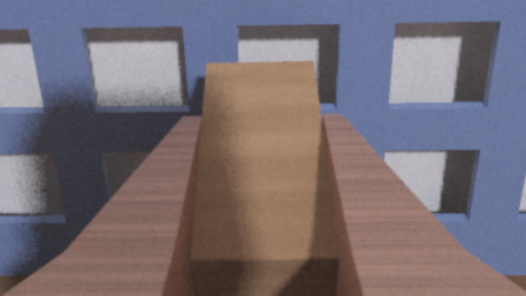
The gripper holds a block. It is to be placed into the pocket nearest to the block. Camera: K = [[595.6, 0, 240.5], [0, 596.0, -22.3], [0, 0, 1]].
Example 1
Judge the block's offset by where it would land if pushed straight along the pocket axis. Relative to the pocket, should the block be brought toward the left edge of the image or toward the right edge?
It should be brought toward the right edge.

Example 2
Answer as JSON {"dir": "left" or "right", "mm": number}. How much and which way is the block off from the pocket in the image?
{"dir": "left", "mm": 5.1}

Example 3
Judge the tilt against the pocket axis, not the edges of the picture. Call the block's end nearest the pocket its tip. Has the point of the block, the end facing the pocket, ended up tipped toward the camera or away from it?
Toward the camera
